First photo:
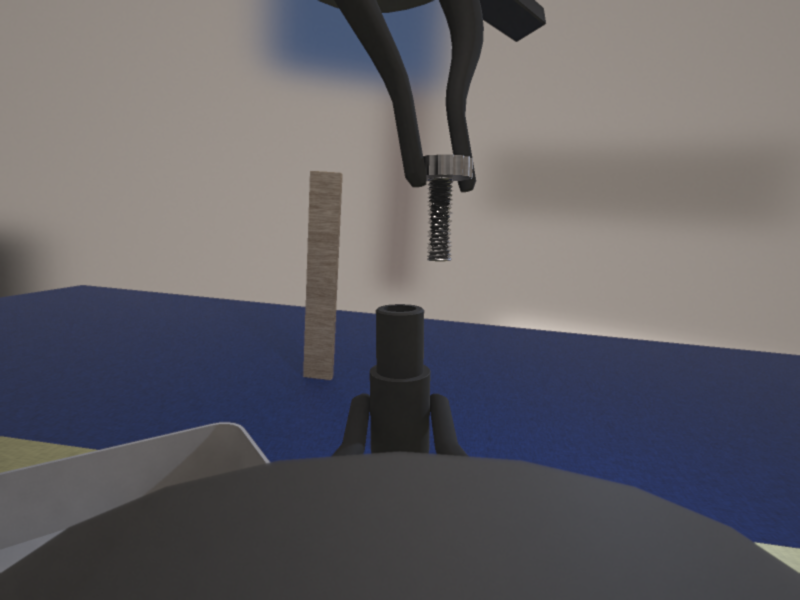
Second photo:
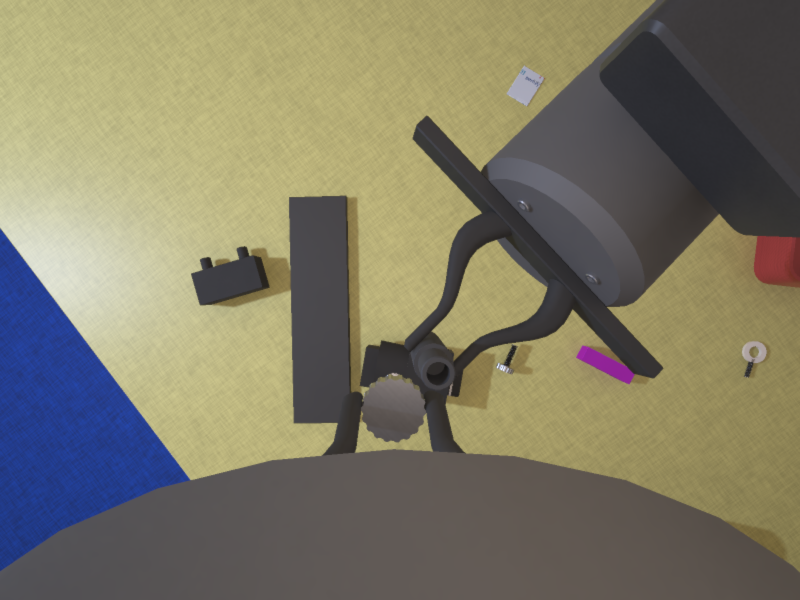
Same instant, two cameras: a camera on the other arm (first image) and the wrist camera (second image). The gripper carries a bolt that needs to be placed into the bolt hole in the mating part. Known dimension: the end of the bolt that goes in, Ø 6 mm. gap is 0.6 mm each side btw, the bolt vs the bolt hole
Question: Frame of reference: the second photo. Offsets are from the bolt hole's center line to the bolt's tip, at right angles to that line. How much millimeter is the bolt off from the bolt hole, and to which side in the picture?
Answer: 13.6 mm to the left

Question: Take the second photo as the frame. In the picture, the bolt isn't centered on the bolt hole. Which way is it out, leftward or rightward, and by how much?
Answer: Leftward, 13.6 mm
